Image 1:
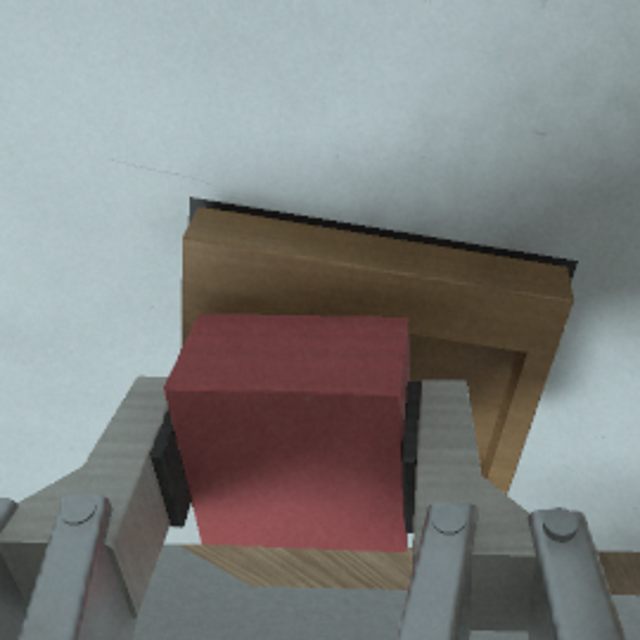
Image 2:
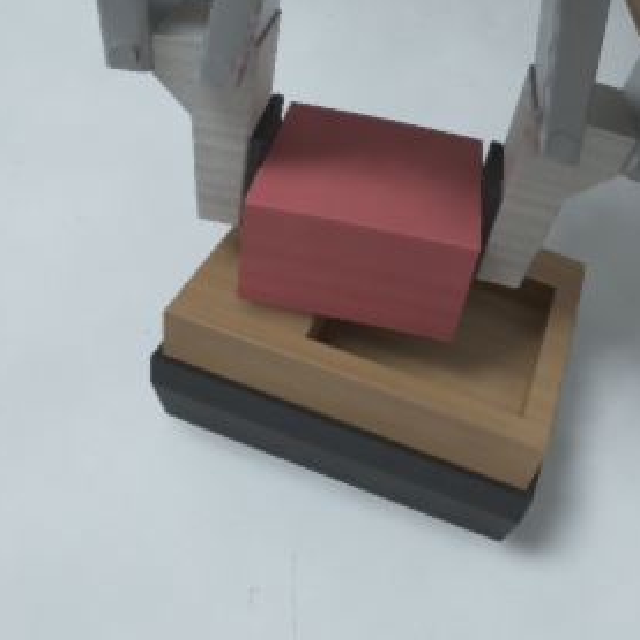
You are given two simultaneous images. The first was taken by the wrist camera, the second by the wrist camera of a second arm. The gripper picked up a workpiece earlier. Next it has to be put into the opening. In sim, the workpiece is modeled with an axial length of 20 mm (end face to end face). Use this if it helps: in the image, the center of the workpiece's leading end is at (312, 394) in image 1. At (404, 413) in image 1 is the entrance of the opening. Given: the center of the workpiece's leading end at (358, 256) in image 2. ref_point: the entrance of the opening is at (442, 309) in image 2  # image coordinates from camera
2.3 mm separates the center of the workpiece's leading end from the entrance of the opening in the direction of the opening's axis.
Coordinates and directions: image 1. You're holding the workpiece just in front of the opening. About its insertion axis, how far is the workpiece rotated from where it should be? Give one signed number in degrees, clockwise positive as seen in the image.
-10.9°

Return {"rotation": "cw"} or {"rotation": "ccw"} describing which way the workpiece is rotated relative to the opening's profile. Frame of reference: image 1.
{"rotation": "ccw"}

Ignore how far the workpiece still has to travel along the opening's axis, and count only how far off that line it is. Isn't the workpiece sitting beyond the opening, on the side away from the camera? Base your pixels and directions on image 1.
No

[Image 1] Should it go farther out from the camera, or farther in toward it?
Farther out from the camera, 4.0 mm.

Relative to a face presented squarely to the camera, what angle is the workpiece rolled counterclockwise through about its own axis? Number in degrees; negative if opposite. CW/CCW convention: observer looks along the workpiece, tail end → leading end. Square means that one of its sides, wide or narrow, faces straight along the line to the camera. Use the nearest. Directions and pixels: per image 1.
15.3

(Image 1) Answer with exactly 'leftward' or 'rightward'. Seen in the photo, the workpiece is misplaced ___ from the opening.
leftward

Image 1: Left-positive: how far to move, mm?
-17.7 mm

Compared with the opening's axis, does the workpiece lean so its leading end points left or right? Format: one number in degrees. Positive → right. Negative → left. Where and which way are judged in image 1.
1.3
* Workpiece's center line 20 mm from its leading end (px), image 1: (292, 476)
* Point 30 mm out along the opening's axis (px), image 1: (395, 544)
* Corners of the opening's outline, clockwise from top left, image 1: (315, 318), (527, 352), (481, 496), (295, 468)
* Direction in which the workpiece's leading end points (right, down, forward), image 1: [0.07, -0.54, 0.84]
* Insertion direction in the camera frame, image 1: [0.05, -0.54, 0.84]
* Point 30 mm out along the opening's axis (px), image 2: (486, 171)
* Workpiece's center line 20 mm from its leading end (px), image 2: (376, 165)
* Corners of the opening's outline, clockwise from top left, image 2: (374, 221), (556, 287), (523, 418), (304, 337)
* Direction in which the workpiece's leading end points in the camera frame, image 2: [-0.14, 0.64, 0.76]
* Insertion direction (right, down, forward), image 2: [-0.16, 0.63, 0.76]
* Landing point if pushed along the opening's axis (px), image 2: (356, 266)
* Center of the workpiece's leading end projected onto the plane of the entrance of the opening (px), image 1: (314, 386)
